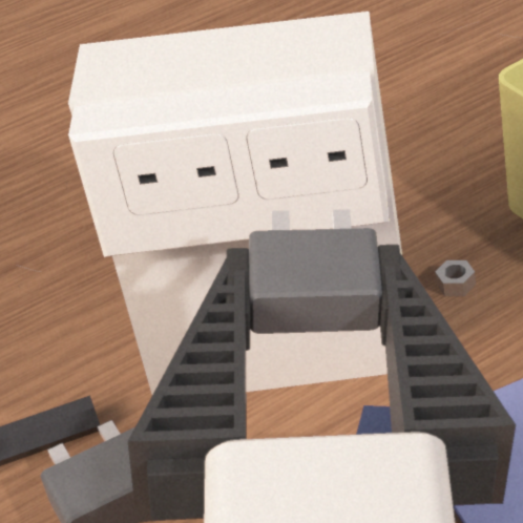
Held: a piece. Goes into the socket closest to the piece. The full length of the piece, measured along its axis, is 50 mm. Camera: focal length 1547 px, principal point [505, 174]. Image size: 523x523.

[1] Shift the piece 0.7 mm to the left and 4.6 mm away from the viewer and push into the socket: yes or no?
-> No. That move goes the wrong way. Tilt the piece's back end 6 degrees toward the viewer, pivoting on its leading end. Roll it 9 degrees anticlockwise, as seen from its back end. Move the piece 0.7 mm to the left and 4.6 mm toward the viewer. Then push it straight in.

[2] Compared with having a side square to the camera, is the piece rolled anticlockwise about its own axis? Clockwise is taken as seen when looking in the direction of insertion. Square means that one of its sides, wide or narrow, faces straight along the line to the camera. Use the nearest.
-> No
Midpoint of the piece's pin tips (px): [310, 213]
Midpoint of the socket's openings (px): [307, 159]
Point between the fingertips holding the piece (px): [313, 265]
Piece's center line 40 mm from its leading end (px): [315, 293]
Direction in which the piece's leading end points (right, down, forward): [-0.13, -0.68, 0.72]
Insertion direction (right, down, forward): [-0.11, -0.60, 0.79]
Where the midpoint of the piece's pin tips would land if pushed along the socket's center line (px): [309, 169]
